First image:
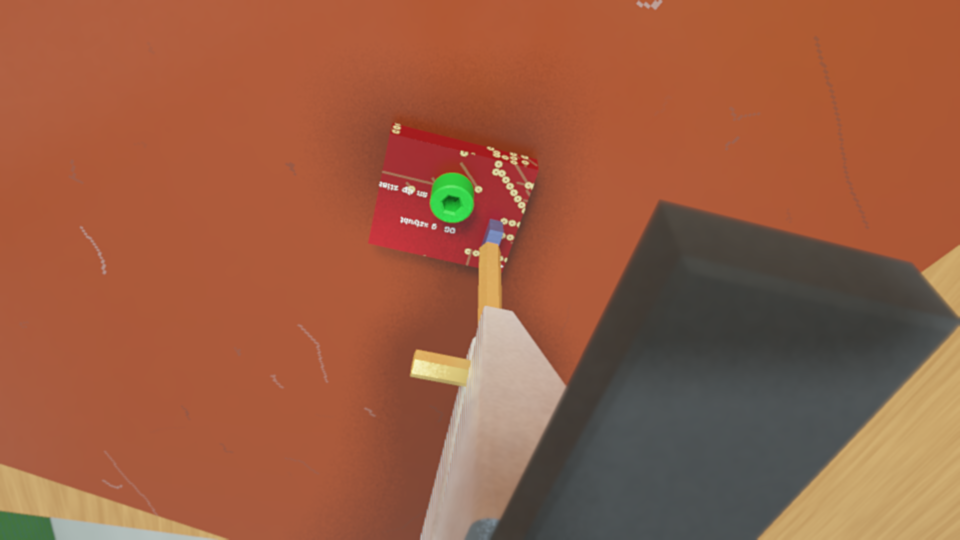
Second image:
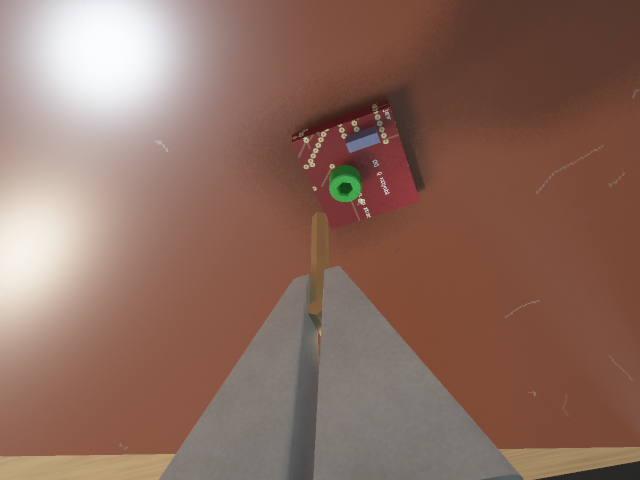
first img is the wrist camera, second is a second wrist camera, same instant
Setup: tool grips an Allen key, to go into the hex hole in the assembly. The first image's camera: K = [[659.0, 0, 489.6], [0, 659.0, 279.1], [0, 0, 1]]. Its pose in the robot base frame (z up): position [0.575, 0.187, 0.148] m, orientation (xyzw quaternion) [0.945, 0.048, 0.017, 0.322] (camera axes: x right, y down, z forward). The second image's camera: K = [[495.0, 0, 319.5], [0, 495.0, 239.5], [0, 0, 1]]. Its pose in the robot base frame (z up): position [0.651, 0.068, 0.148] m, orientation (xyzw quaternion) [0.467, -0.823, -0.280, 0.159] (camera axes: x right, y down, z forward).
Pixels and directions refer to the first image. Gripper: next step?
Move the Allen key 9.0 mm to the left and 4.0 mm away from the viewer. Then guide it straight in.
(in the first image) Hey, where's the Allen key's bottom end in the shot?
x=490, y=249
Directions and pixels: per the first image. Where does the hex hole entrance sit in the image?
x=451, y=205
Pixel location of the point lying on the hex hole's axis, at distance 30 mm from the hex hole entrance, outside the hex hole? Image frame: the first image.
x=444, y=281
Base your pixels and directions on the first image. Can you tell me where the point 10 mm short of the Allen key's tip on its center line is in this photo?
x=490, y=279
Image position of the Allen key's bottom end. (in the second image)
x=320, y=217
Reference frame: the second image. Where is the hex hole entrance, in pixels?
x=345, y=189
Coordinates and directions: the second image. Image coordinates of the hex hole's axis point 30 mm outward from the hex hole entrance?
x=350, y=247
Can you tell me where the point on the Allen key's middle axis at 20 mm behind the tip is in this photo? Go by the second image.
x=320, y=264
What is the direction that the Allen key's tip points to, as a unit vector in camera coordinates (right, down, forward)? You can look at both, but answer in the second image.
[0.00, -0.61, 0.79]
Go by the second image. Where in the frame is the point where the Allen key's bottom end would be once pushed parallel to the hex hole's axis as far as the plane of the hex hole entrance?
x=320, y=174
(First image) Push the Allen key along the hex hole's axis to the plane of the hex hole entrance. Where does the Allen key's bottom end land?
x=490, y=192
